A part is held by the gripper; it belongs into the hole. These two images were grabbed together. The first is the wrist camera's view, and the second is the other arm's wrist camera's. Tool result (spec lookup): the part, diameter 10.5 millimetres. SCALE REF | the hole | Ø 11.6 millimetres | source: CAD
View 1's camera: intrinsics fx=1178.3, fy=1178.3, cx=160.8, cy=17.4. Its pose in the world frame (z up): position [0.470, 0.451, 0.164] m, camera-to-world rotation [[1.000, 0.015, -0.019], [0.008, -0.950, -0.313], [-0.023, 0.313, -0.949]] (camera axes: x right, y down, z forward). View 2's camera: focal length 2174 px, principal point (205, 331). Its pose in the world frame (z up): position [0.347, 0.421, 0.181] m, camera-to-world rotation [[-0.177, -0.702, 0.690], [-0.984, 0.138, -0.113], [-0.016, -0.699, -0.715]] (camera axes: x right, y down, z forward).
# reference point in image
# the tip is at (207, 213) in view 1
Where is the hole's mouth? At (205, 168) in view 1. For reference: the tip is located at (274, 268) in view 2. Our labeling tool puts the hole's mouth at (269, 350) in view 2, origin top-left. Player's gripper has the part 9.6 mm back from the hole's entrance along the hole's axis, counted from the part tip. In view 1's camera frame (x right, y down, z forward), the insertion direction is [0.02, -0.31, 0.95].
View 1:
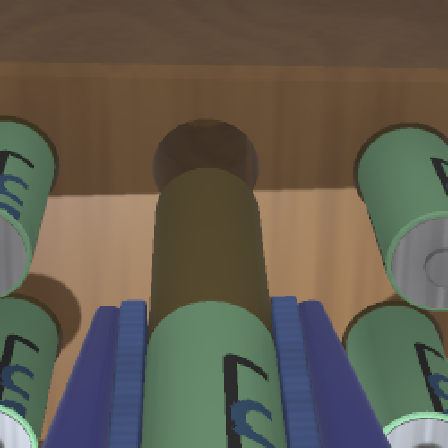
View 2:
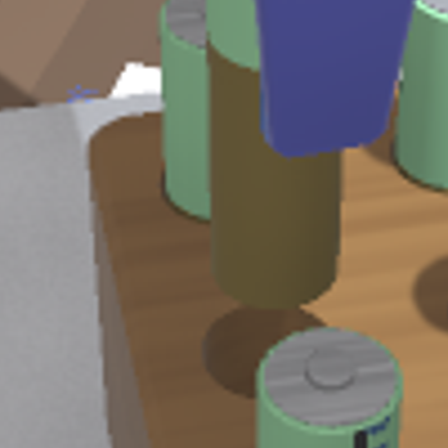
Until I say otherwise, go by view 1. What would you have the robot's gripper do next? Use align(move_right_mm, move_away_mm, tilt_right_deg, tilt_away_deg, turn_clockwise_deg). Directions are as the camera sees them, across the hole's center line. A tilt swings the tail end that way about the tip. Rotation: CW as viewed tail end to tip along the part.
align(0.0, -0.4, 0, 0, 0)
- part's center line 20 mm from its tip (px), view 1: (210, 324)
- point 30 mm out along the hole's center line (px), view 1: (210, 322)
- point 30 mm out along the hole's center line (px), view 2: (271, 74)
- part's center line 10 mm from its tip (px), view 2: (275, 176)
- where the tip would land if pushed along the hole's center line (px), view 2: (274, 349)
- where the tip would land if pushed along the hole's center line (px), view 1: (206, 171)
